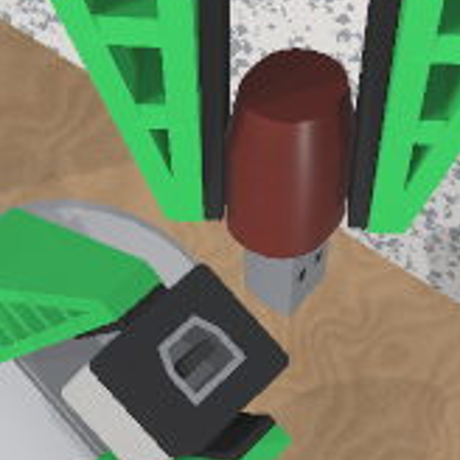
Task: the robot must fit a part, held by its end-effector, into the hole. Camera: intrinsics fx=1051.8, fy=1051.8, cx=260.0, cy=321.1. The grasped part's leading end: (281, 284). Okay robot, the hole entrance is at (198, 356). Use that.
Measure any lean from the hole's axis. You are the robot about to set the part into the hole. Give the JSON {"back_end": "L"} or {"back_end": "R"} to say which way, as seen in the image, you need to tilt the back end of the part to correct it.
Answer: {"back_end": "R"}

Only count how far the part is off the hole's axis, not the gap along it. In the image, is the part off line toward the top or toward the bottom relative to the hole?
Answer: Toward the top

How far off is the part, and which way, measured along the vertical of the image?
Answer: 3.9 mm toward the top

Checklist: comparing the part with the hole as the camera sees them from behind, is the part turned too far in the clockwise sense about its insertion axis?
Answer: No

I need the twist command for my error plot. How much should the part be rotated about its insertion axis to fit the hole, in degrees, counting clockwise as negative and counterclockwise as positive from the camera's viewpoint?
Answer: -7.0°

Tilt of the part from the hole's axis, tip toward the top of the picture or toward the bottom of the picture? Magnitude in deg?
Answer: Down, 26.6°

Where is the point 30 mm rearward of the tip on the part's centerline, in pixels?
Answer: (293, 87)

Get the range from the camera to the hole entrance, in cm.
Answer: 15.4 cm

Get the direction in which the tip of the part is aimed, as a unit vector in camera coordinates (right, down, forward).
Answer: [-0.02, 0.62, 0.79]

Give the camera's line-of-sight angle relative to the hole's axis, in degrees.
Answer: 17.2°

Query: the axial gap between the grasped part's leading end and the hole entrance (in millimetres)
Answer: 30.9 mm

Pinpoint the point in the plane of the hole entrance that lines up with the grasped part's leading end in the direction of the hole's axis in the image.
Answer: (213, 330)

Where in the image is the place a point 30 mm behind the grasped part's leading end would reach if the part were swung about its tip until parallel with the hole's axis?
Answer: (385, 213)
